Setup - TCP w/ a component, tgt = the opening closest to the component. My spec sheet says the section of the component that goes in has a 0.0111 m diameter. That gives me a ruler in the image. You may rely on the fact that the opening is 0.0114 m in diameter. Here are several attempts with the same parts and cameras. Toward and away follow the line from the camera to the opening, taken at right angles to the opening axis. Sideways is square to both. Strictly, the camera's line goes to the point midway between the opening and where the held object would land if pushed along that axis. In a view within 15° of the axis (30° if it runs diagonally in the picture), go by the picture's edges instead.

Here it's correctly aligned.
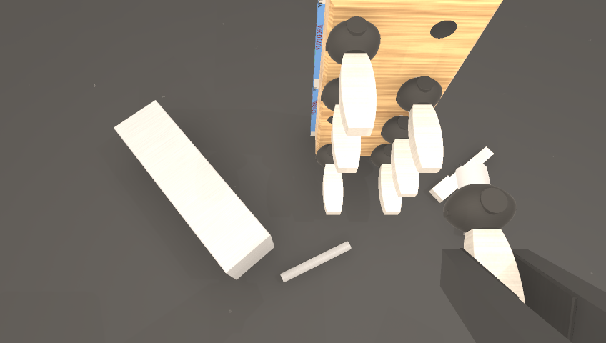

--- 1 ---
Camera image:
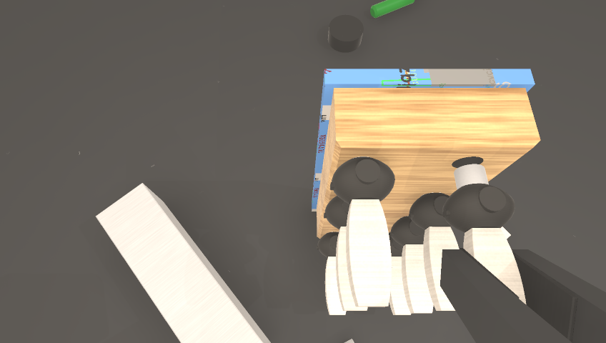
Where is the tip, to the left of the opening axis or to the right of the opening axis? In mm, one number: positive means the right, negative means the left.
0.0
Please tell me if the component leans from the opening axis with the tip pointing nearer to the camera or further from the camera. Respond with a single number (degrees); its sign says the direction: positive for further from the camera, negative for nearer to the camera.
2
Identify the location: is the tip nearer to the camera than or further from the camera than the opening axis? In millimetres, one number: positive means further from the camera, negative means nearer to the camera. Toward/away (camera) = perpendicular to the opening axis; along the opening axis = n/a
0.0
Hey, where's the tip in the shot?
(468, 169)
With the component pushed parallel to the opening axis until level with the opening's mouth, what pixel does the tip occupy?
(467, 162)

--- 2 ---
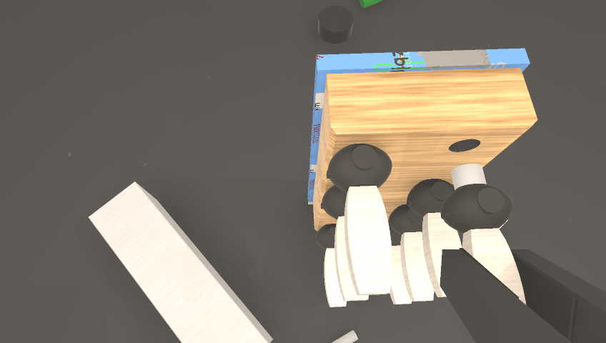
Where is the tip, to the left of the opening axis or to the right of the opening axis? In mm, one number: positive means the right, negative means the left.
-1.3
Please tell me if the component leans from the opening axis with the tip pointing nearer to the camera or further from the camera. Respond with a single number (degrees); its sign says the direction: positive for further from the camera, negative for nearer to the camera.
0
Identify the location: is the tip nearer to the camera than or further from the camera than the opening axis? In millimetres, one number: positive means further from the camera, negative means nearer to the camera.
2.3
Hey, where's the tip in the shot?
(466, 169)
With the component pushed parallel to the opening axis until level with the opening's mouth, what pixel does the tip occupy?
(461, 148)
